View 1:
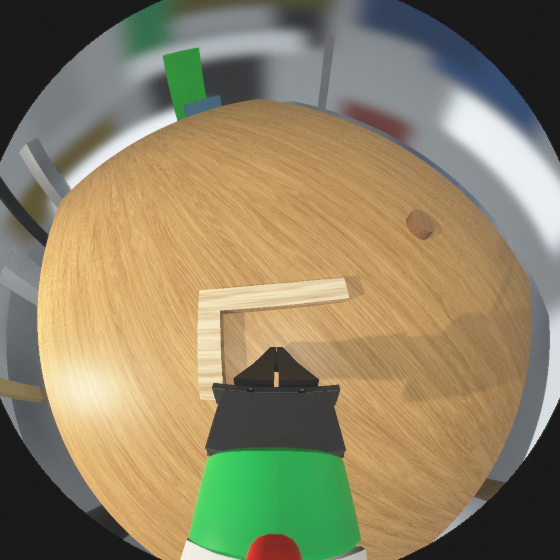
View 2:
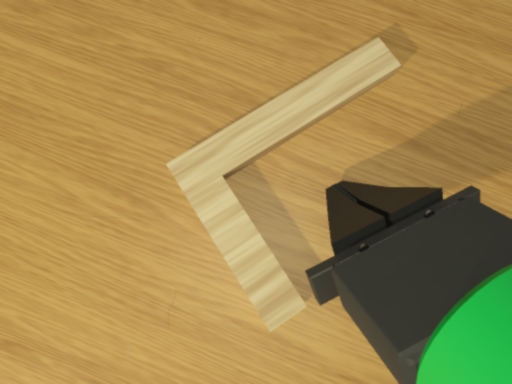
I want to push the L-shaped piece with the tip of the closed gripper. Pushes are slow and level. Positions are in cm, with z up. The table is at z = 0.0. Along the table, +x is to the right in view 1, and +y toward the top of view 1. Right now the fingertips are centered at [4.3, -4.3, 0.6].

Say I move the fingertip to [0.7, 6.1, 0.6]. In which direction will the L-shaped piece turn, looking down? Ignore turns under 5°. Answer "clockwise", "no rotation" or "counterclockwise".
counterclockwise
